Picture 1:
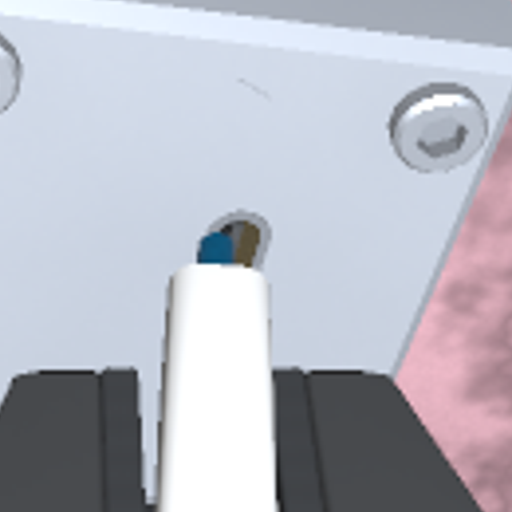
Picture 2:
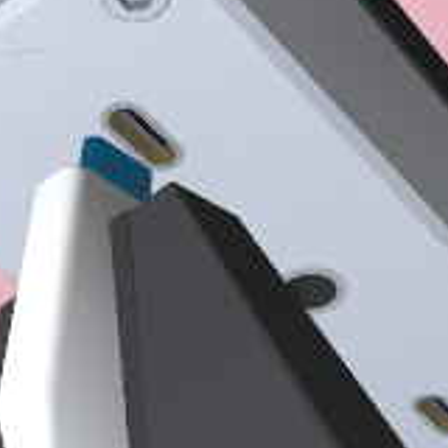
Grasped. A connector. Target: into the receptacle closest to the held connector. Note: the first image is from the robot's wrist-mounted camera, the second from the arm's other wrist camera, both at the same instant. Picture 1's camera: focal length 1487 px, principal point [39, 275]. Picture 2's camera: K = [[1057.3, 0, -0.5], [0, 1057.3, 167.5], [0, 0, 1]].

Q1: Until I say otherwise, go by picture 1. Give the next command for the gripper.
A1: Swing the connector's tail end 6.5 deg right, pivoting on its tip. Roll it 8.7 deg clockwise, as seen from its tail end. Move the connector 1 mm right and 2 mm away from the camera. Then push it straight in.
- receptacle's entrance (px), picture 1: [229, 267]
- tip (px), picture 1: [213, 275]
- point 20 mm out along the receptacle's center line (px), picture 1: [266, 474]
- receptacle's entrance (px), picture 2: [142, 137]
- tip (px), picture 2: [118, 157]
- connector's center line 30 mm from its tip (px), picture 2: [85, 432]
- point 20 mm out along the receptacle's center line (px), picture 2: [143, 290]
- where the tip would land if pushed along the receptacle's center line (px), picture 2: [118, 137]
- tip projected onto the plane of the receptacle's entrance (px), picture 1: [208, 249]
